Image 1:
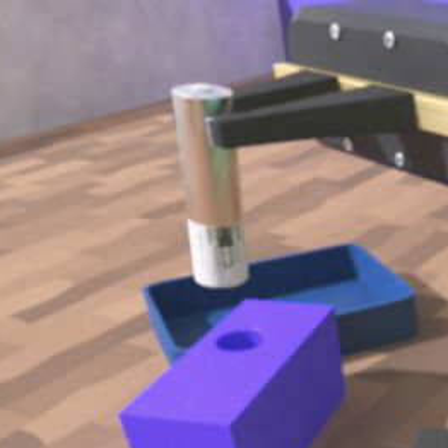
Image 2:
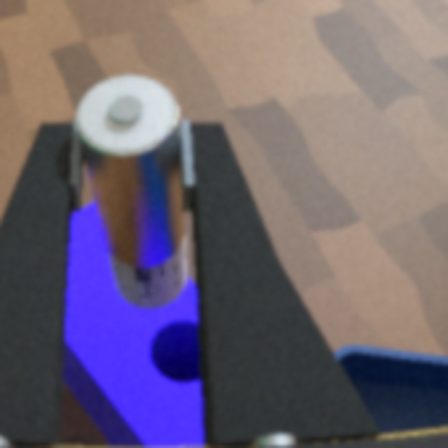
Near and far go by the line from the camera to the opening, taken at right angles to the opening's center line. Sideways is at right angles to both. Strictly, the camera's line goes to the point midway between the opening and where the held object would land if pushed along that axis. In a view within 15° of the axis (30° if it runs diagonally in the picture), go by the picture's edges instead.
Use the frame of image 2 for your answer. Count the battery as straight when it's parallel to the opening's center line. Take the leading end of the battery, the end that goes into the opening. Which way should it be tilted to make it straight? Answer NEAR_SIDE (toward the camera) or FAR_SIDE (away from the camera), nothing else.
NEAR_SIDE

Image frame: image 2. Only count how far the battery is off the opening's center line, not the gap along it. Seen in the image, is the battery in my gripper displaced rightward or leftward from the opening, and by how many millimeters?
Leftward, 10.5 mm

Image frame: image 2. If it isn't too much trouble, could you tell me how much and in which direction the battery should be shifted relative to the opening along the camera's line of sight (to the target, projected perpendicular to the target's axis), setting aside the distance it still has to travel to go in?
5.0 mm toward the camera

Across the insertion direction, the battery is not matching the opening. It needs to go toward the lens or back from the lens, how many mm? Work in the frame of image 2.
Toward the lens, 5.0 mm.

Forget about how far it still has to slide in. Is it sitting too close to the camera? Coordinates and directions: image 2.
No

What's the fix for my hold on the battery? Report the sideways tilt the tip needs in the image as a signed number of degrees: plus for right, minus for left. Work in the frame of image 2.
-5°

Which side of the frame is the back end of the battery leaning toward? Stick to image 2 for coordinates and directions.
Left
